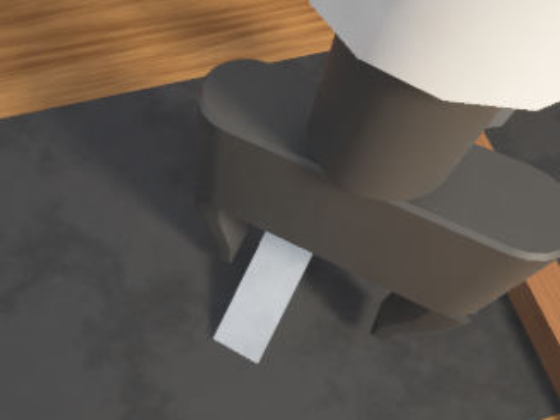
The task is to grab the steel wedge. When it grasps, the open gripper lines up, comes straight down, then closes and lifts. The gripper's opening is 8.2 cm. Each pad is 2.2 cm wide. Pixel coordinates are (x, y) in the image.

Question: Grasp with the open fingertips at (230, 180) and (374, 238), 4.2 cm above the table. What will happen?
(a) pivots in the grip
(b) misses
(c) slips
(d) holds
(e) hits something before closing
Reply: d
